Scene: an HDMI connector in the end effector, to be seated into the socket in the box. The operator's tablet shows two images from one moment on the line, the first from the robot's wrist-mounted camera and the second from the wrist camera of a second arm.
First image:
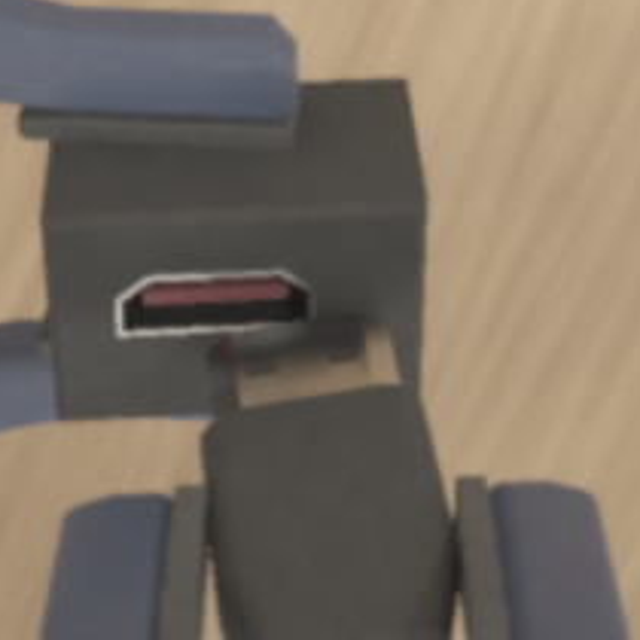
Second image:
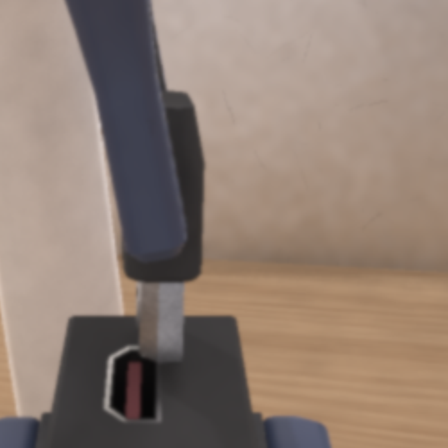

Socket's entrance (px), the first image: (215, 302)
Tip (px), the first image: (296, 340)
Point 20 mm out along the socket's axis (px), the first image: (217, 522)
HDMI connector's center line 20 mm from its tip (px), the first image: (336, 568)
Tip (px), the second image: (157, 337)
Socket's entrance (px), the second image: (133, 382)
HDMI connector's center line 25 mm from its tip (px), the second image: (163, 119)
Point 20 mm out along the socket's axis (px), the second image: (134, 203)
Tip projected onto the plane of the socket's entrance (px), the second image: (156, 353)
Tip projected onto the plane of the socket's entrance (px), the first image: (295, 322)
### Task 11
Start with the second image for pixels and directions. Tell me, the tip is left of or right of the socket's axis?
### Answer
Right
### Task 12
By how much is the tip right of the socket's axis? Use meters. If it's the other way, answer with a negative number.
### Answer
0.0025
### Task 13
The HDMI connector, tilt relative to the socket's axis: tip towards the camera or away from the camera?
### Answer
Towards
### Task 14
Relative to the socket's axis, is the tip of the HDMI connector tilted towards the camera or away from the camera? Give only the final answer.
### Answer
Towards
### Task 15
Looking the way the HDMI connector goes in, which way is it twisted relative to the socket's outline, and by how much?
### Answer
Counterclockwise, 3.5°
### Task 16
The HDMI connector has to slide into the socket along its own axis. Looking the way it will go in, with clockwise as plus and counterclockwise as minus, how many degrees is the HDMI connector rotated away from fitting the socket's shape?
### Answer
-3.5°
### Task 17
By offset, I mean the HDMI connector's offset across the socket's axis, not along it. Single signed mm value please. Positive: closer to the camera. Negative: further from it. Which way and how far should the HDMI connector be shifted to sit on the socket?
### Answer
6.1
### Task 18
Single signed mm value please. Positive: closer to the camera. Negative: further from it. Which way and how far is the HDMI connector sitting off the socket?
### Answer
-6.1
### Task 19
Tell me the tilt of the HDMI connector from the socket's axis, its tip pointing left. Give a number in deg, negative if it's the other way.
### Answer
1.1
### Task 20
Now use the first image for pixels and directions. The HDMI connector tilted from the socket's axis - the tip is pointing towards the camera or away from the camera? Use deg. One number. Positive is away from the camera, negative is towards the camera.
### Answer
-1.1
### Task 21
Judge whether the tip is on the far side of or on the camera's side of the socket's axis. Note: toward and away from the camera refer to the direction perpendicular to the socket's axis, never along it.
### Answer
Far side
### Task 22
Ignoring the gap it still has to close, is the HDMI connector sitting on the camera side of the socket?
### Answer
No
